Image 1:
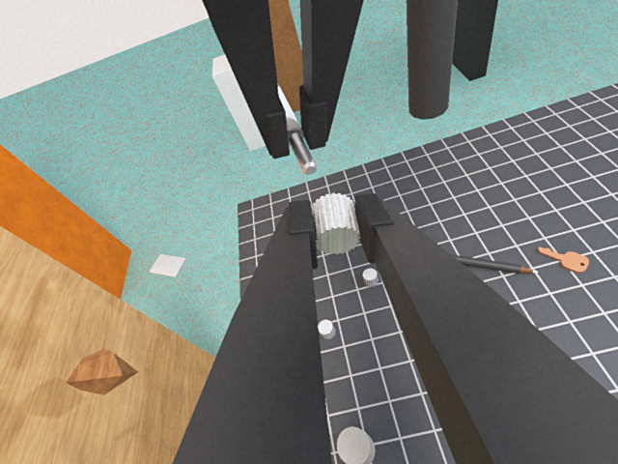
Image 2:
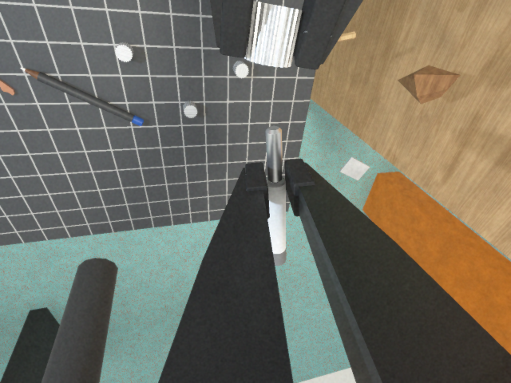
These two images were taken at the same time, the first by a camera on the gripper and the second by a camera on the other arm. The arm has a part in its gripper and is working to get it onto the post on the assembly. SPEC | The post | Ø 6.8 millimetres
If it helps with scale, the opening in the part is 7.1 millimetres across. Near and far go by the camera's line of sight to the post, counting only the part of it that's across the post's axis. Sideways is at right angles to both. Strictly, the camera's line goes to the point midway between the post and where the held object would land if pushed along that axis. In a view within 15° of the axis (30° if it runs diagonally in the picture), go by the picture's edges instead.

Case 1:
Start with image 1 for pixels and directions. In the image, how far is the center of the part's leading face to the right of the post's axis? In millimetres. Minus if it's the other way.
1.2
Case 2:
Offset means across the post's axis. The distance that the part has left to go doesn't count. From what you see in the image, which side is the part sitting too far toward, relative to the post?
The right
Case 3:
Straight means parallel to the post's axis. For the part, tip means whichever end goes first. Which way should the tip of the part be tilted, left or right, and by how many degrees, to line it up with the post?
Left, 13 degrees
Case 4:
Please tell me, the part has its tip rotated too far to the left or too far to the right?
Too far to the right.
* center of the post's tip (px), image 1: [310, 170]
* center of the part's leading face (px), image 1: [332, 208]
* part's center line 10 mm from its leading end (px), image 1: [335, 228]
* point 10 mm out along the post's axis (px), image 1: [317, 184]
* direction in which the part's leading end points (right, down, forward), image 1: [-0.08, -0.80, 0.60]
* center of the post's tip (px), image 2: [273, 128]
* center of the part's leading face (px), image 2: [267, 61]
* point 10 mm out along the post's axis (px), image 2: [272, 103]
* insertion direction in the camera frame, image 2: [0.07, 0.79, 0.61]
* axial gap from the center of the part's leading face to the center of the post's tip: 24.7 mm
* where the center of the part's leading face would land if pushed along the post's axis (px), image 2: [270, 128]
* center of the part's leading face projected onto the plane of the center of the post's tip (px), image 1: [313, 169]
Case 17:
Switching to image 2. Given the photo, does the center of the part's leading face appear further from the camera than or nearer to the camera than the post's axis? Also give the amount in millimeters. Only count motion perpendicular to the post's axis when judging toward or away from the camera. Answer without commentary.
0.0 mm
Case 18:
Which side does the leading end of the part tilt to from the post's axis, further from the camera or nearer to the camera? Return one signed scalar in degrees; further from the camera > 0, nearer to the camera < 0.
-2
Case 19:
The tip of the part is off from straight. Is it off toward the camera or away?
toward
